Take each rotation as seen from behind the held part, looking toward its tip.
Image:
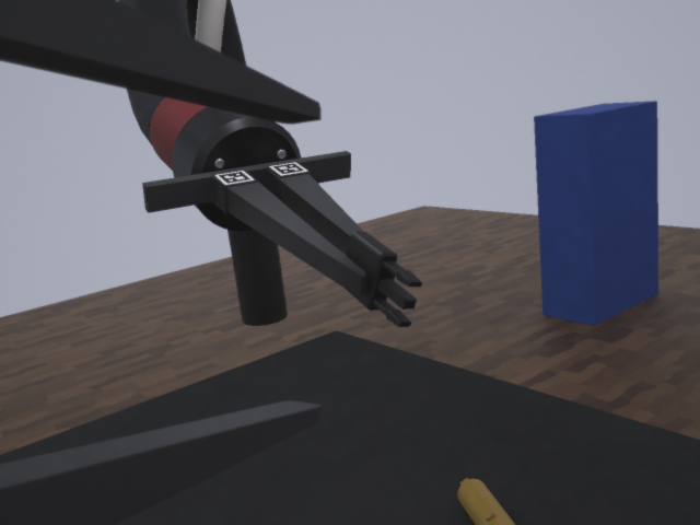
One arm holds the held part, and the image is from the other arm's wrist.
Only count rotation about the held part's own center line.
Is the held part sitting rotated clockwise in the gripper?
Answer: No
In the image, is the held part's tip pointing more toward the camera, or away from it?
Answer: Toward
